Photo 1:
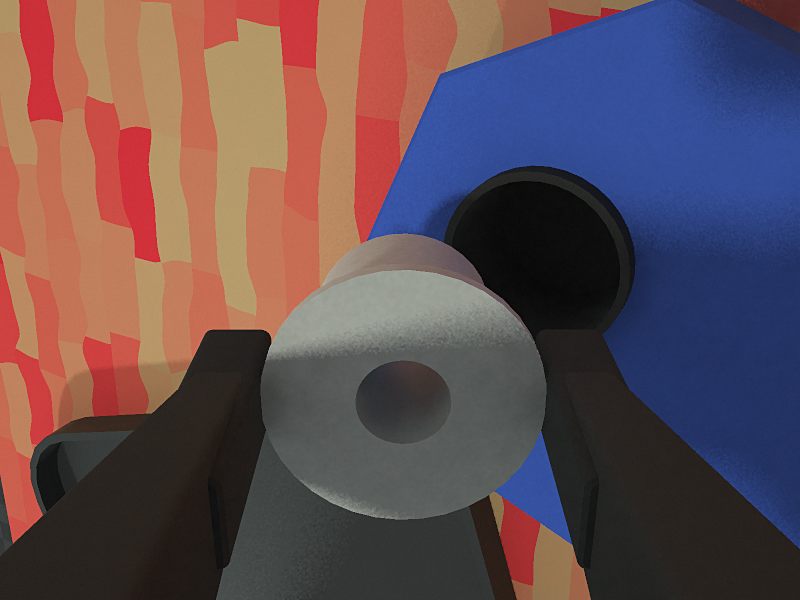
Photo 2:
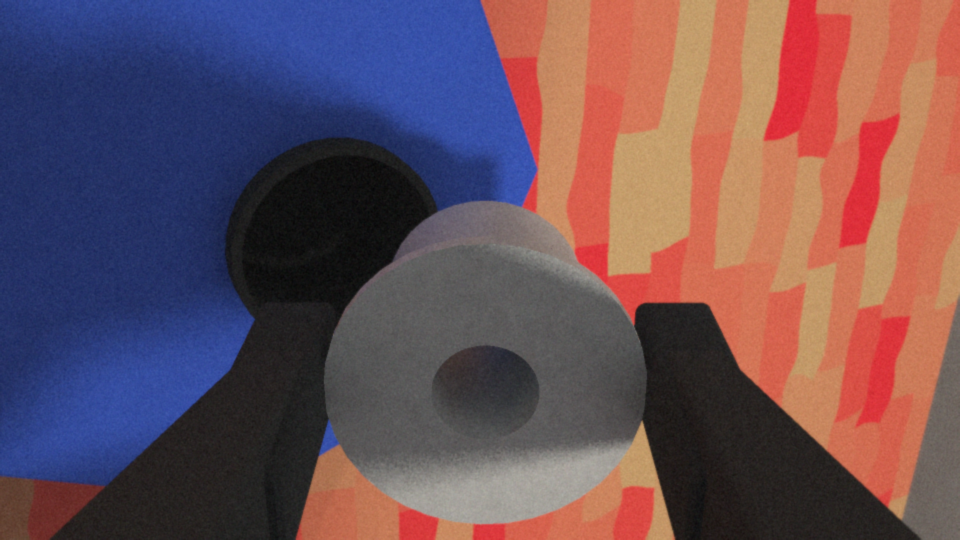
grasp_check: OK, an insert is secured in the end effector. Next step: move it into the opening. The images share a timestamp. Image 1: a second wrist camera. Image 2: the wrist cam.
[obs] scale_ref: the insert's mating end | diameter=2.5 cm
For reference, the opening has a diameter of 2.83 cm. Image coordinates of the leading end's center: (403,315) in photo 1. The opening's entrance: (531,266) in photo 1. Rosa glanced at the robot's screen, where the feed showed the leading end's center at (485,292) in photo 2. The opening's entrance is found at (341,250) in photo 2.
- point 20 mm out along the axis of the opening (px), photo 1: (489,311)
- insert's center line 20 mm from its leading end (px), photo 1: (403,383)
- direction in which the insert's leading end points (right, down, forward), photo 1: [0.00, -0.40, 0.92]
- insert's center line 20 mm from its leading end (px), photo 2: (485,371)
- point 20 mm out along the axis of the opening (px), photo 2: (389,306)
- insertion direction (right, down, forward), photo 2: [-0.43, -0.37, 0.82]
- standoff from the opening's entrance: 23.9 mm
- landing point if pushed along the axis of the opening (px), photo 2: (416,229)
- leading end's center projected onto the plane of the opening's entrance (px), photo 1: (464,263)
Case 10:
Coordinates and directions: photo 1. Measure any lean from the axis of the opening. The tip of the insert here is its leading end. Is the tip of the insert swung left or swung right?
It's swung left.
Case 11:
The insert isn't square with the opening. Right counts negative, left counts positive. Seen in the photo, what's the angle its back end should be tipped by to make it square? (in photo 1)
25°
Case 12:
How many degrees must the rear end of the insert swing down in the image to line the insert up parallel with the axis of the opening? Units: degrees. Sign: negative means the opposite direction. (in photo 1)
-1
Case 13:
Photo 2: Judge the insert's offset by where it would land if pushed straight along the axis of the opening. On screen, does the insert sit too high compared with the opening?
Yes
